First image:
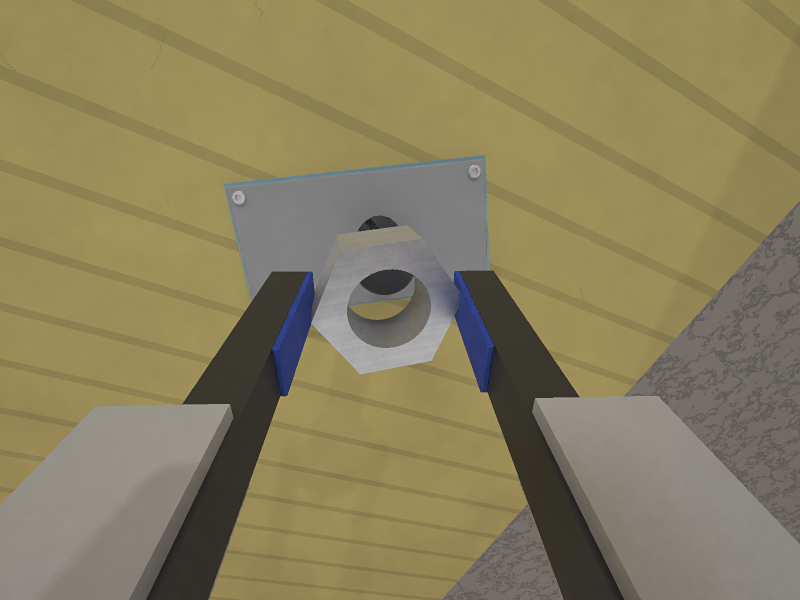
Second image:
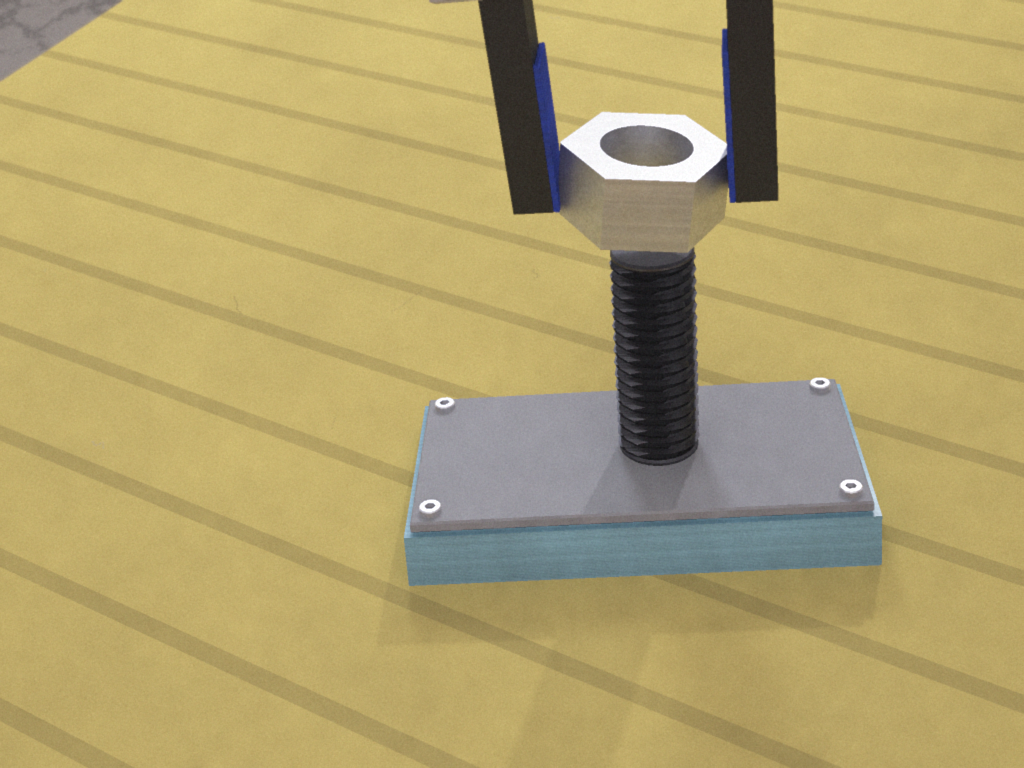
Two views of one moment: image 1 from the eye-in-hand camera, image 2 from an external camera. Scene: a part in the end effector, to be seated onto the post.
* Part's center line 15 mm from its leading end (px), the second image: (645, 164)
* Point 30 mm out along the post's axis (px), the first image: (389, 287)
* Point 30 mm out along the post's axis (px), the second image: (648, 144)
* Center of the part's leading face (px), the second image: (640, 215)
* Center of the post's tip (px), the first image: (384, 265)
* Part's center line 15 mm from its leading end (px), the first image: (386, 303)
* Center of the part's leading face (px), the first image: (379, 286)
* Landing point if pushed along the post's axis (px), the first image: (378, 277)

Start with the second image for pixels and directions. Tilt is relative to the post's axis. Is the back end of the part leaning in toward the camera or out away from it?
toward

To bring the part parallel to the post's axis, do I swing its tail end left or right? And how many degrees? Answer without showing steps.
6° left

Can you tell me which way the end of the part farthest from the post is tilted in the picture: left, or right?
Right
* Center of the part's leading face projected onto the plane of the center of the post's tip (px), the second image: (642, 256)

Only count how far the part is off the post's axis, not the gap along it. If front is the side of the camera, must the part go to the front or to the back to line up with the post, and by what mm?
To the back, 4 mm.

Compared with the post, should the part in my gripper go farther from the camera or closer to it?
It should go farther from the camera.
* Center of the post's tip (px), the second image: (652, 248)
